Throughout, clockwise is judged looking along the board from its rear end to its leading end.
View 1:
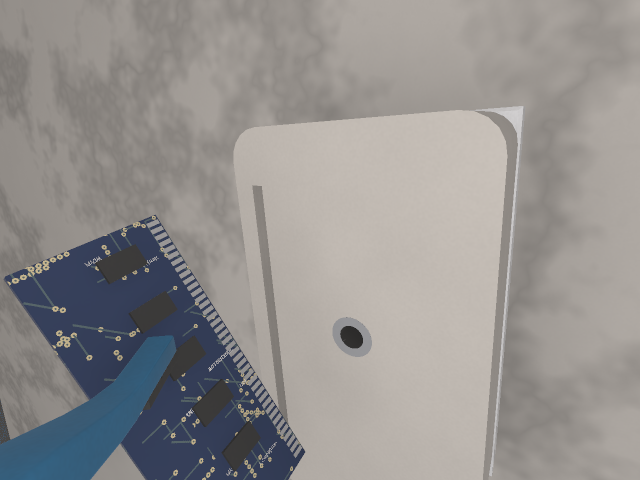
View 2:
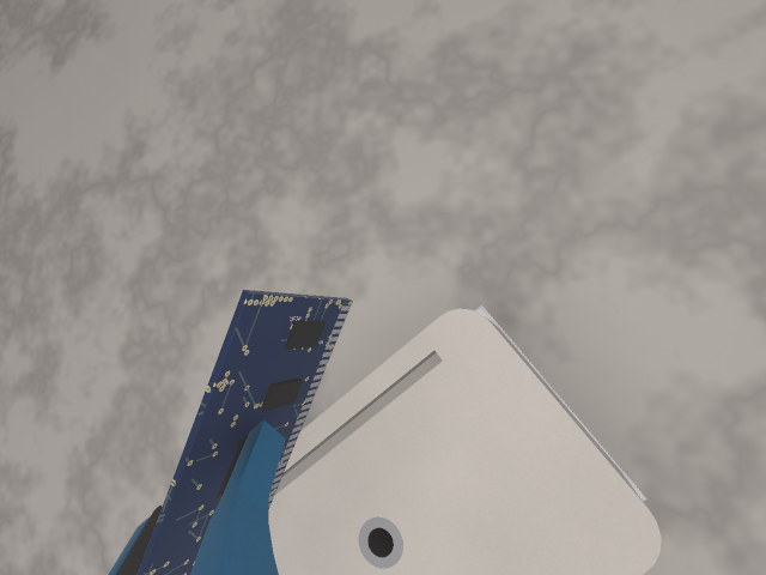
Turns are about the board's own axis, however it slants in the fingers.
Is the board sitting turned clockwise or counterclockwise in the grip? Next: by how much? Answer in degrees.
Counterclockwise, 26°
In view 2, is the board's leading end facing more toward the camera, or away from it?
Away
